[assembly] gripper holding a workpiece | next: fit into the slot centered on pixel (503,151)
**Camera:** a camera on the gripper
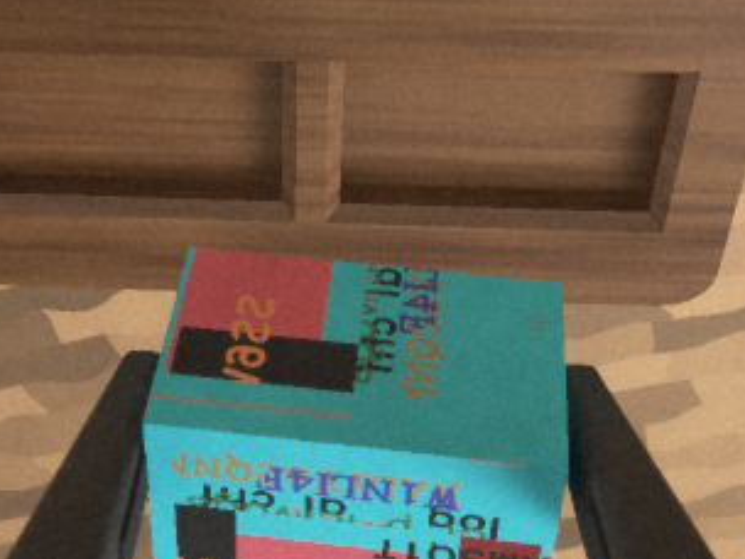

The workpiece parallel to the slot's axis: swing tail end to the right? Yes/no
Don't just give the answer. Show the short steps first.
Leading end at (369, 336)
20 mm back along its center line: (353, 483)
If it were straight, that would be at (370, 488)
The difference has a component of 16.7 px to the left
At about 9.63 px/mm, that's 16.7 / 9.63 = 1.7 mm
Its tail end leans asin(1.7 / 20) = 5° that way, so its leading end points to the right
So: yes

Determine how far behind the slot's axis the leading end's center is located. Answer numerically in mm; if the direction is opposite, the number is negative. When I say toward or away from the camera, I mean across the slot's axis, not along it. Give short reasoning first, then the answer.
Leading end at (369, 336), slot at (503, 151)
Gap along the axis ≈ 32.1 mm
Pushed straight in, it lands at (368, 146)
Its miss has a component of 11.2 px toward the viewer
Scale that way ≈ 5.54 px/mm
Offset = 11.2 / 5.54 = 2.0 mm
So: -2.0

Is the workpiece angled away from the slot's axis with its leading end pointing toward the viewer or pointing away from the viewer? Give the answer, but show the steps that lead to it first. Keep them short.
If it were straight, the workpiece would be seen about 50° from end-on
It's seen about 48° from end-on
Its tail end leans 50 - 48 = 2° toward the viewer, so its leading end points away from the viewer
So: away

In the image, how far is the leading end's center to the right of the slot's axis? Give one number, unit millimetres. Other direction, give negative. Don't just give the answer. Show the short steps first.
Leading end at (369, 336), slot at (503, 151)
Gap along the axis ≈ 32.1 mm
Pushed straight in, it lands at (368, 146)
Its miss has a component of 134.3 px to the left
Scale that way ≈ 7.53 px/mm
Offset = 134.3 / 7.53 = 17.8 mm
So: -17.8
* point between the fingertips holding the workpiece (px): (359, 376)
